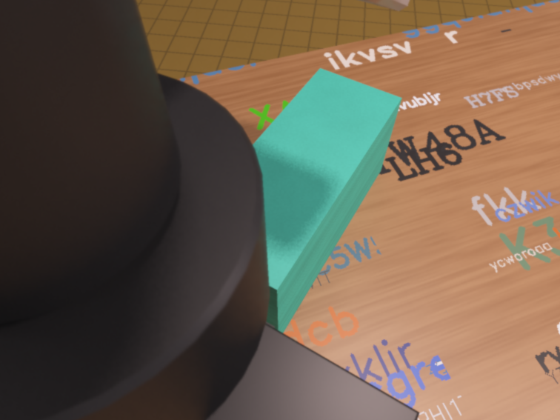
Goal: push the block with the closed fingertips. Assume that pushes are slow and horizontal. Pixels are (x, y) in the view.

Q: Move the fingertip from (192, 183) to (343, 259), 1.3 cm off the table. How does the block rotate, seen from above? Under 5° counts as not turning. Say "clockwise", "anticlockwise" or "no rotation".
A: anticlockwise

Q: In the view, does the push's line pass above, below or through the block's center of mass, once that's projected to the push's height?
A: Below it

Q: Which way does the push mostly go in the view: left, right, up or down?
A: right
